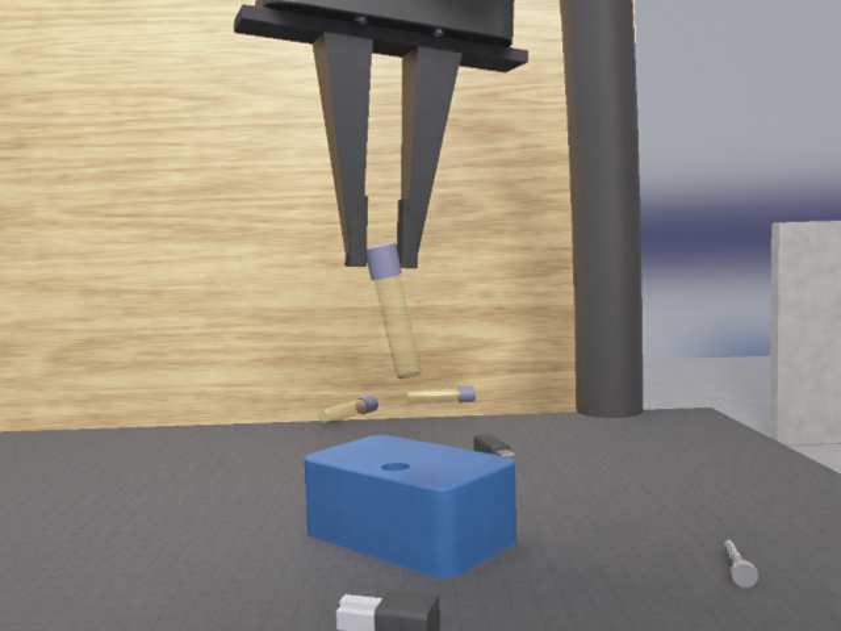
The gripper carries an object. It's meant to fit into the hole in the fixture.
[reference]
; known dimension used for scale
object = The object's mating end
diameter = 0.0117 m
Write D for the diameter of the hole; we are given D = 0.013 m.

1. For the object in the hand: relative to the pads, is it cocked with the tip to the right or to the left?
right
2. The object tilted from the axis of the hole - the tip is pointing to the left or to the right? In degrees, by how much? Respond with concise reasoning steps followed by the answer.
Tip at (409, 375)
50 mm back along its center line: (384, 266)
If it were straight, that would be at (405, 263)
The difference has a component of 21.4 px to the left
At about 2.27 px/mm, that's 21.4 / 2.27 = 9.4 mm
Its back end leans asin(9.4 / 50) = 11° that way, so its tip points to the right
So: right, 11°
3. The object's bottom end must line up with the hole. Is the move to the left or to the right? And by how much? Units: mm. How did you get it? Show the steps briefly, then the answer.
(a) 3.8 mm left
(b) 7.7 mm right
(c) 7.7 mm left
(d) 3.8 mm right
Tip at (409, 375), hole at (395, 466)
Gap along the axis ≈ 41.0 mm
Pushed straight in, it lands at (412, 464)
Its miss has a component of 17.0 px to the right
Scale that way ≈ 2.21 px/mm
Offset = 17.0 / 2.21 = 7.7 mm
So: c
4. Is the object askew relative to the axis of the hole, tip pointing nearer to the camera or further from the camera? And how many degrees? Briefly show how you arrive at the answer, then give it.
If it were straight, the object would be seen about 81° from end-on
It's seen about 77° from end-on
Its back end leans 81 - 77 = 4° nearer to the camera, so its tip points further from the camera
So: further, 4°
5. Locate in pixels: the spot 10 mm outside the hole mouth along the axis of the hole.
(394, 445)
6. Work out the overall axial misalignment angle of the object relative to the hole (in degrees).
12°
